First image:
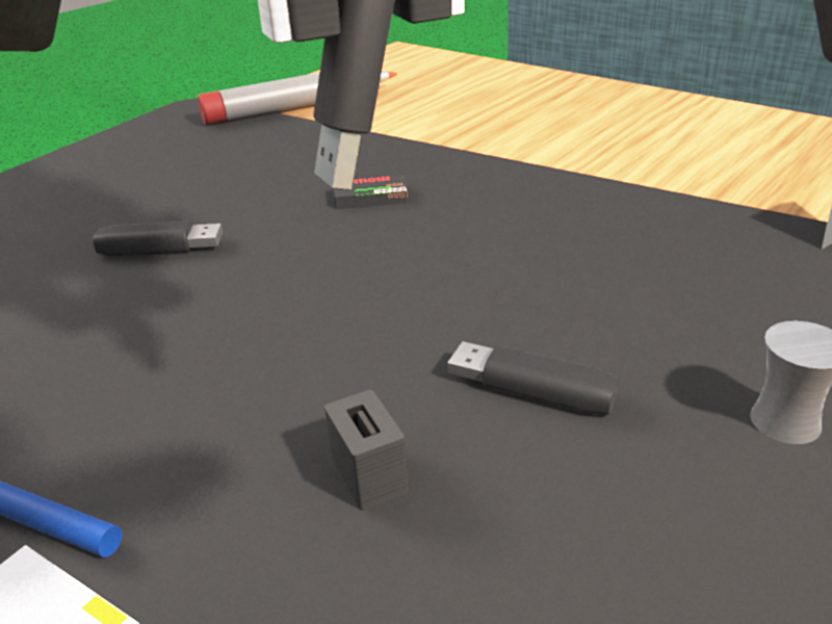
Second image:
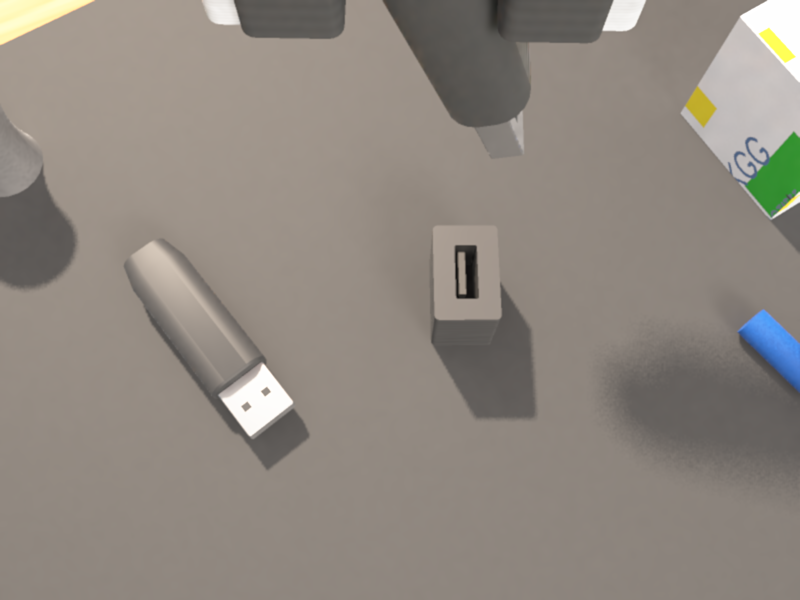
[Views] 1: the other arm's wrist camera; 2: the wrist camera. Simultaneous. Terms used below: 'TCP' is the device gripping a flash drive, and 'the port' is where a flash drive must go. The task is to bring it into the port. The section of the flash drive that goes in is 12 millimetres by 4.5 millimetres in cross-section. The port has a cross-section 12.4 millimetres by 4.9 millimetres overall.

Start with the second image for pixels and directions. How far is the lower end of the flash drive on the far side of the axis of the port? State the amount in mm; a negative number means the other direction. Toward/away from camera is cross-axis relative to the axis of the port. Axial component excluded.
-3
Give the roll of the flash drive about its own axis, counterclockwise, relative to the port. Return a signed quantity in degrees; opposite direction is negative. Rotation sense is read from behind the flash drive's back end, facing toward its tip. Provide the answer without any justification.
-2
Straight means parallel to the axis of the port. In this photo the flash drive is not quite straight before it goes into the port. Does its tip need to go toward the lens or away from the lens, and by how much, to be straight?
Toward the lens, 10°
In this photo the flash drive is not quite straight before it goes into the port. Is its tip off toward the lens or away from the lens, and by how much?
Away from the lens, 10°
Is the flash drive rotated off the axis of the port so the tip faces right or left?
Right
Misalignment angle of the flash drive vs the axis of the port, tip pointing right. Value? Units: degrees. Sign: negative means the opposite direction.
16
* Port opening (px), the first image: (363, 420)
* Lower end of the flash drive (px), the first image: (332, 181)
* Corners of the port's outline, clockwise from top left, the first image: (345, 409), (362, 403), (381, 432), (363, 438)
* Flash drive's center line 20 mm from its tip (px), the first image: (347, 87)
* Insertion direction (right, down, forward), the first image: [0.05, 0.83, 0.56]
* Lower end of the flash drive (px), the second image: (506, 116)
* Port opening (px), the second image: (466, 271)
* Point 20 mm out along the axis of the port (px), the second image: (475, 234)
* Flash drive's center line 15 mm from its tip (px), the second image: (482, 61)
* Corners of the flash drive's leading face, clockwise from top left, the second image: (488, 78), (521, 73), (524, 155), (490, 159)
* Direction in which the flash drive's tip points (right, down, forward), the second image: [0.31, 0.21, 0.93]
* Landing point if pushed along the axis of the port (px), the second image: (466, 284)
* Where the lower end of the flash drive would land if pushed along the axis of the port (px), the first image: (359, 414)
